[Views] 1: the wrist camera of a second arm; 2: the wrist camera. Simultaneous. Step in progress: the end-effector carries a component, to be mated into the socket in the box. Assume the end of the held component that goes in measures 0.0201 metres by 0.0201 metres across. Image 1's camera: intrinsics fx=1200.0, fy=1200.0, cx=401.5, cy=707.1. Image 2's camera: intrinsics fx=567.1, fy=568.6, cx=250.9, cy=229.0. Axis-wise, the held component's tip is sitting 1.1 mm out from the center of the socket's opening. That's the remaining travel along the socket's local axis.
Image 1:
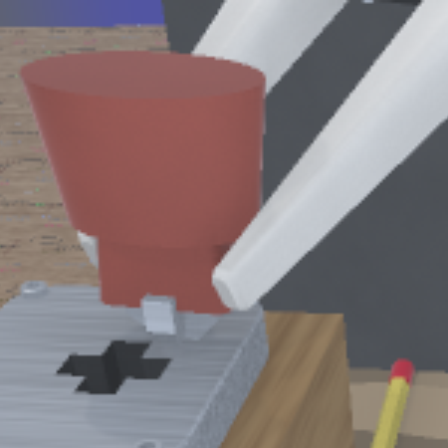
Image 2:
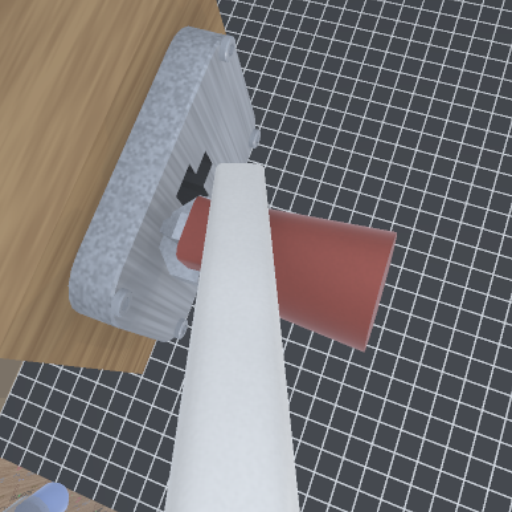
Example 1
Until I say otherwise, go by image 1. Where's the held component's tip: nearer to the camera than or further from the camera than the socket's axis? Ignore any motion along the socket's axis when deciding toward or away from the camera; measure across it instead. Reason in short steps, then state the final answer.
Image 1: tip at (180, 335), socket at (113, 366)
Image 2: tip at (167, 231), socket at (193, 195)
Let g be the gap along the axis, d the offset away from image 1's camera, and s the offset to the right in image 1
s ≈ 15.1 mm
In image 1 it looks 4.1 mm out along the axis: 0.9 g + 0.44 d - 0.01 s = 4.1
In image 2 it looks 10.1 mm across the axis (down is positive): 0.98 d + 0.18 s = 10.1
Solving: g = 1.0 mm, d = 7.5 mm
Answer: Further
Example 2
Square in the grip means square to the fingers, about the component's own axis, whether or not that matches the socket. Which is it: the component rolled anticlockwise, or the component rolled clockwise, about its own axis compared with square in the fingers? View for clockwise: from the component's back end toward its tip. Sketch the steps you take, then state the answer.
Across its tip, its midline runs from (160, 333) to (200, 337)
Square in the fingers, that would run from (164, 329) to (195, 341)
So it's rolled about 24° anticlockwise
Answer: Anticlockwise
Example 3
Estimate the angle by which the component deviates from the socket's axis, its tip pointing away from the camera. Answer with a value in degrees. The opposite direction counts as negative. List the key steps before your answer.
If it were straight, the component would be seen about 65° from end-on
It's seen about 63° from end-on
Its back end leans 65 - 63 = 2° nearer to the camera, so its tip points further from the camera
Answer: 2
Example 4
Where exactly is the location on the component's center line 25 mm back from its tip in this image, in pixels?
(163, 220)
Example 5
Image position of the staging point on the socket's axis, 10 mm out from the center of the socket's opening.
(103, 321)
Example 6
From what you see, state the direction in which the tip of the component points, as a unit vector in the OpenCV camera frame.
[0.01, 0.71, 0.71]
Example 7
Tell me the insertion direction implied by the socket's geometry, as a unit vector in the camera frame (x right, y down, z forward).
[0.05, 0.73, 0.69]
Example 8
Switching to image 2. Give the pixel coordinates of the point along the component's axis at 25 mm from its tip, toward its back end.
(263, 260)
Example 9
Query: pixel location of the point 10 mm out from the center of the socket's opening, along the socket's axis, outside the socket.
(228, 206)
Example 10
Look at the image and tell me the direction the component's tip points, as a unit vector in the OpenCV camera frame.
[-0.93, -0.26, 0.26]
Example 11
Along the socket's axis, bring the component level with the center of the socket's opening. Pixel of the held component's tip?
(163, 230)
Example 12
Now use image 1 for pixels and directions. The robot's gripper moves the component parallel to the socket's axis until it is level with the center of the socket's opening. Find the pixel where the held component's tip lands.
(181, 339)
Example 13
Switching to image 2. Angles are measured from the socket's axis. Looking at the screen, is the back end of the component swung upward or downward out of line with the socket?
upward
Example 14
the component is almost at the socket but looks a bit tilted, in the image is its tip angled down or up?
its tip is angled down.
